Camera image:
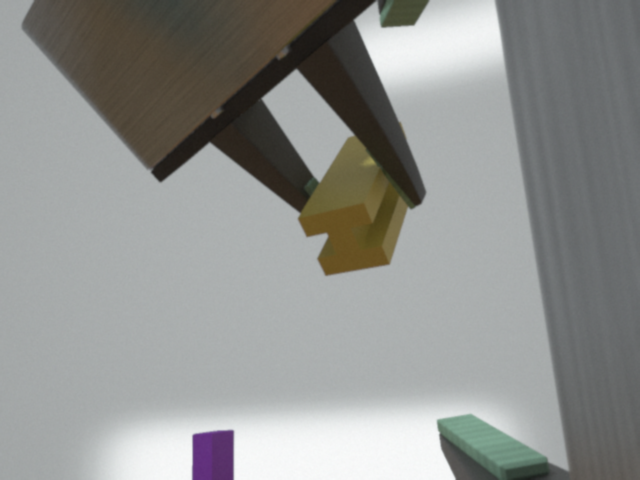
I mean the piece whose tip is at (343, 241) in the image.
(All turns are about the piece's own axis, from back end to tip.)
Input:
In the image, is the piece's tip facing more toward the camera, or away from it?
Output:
Toward

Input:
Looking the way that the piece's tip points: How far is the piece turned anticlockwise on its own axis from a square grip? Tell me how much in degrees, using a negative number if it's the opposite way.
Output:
17
